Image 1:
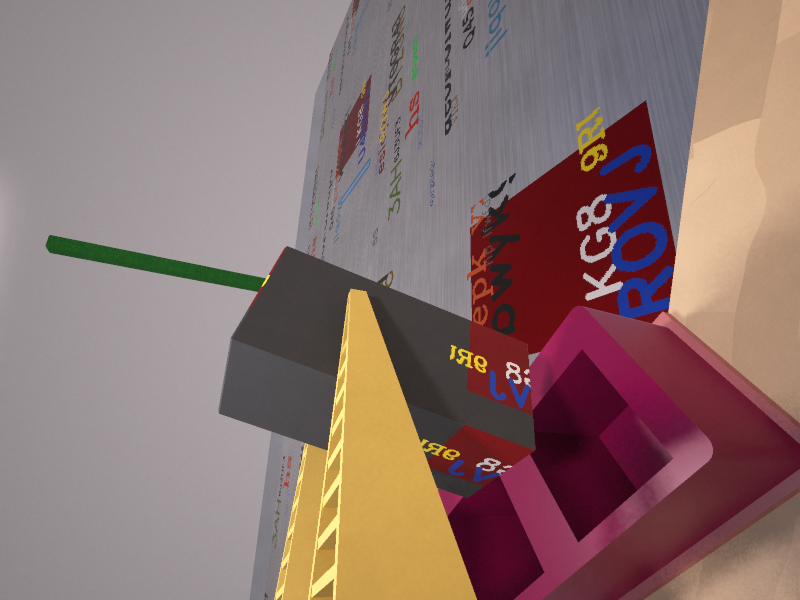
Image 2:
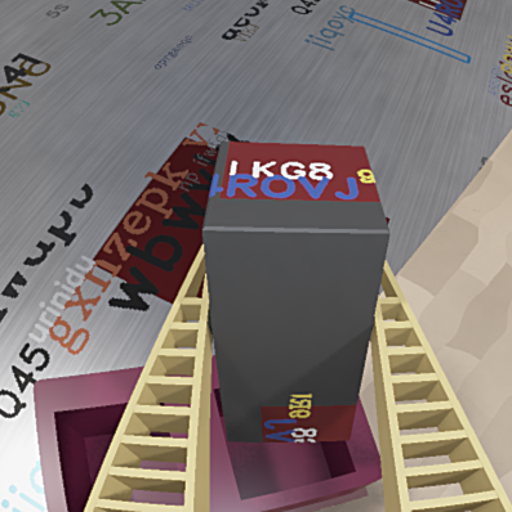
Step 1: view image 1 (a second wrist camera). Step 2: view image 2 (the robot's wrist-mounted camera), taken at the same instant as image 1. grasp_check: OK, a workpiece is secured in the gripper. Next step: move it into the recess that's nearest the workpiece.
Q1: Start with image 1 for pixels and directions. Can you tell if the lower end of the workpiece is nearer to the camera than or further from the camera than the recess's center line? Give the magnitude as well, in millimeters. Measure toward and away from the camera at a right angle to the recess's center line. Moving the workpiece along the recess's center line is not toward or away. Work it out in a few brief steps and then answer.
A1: Image 1: tip at (498, 421), recess at (580, 441)
Image 2: tip at (286, 394), recess at (283, 431)
Let g be the gap along the axis, d the offset away from image 1's camera, and s the offset downward in image 1
s ≈ -4.0 mm
In image 1 it looks 21.3 mm out along the axis: 0.66 g + 0.75 d + 0.02 s = 21.3
In image 2 it looks -3.4 mm across the axis (right is positive): -1.0 d - 0.07 s = -3.4
Solving: g = 28.2 mm, d = 3.7 mm
=> 3.7 mm further
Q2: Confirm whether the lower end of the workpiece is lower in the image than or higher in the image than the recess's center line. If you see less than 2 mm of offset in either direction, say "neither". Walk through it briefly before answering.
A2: Tip at (498, 421), recess at (580, 441)
Gap along the axis ≈ 28.0 mm
Pushed straight in, it lands at (570, 427)
Its miss has a component of 13.7 px toward the top of the picture
Scale that way ≈ 3.38 px/mm
Offset = 13.7 / 3.38 = 4.1 mm
=> higher
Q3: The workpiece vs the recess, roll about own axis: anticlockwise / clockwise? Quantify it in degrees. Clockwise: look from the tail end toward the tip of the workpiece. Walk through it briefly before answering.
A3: Across its tip, its midline runs from (498, 375) to (499, 475)
Matched to the recess, that would run from (492, 383) to (507, 467)
So it's rolled about 14° clockwise
=> 14° clockwise
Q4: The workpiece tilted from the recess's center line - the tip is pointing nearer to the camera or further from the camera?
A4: nearer
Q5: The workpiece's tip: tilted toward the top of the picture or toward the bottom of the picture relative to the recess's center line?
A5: down
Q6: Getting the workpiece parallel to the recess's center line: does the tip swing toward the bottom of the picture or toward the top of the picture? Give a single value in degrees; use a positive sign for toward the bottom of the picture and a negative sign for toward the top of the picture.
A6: -14
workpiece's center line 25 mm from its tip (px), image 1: (419, 391)
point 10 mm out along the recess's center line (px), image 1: (555, 439)
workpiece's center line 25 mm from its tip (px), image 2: (288, 339)
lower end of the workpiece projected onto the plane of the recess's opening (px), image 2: (278, 417)
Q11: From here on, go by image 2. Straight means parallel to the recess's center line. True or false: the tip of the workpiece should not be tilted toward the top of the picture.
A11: False
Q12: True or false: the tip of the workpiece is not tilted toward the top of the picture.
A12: True
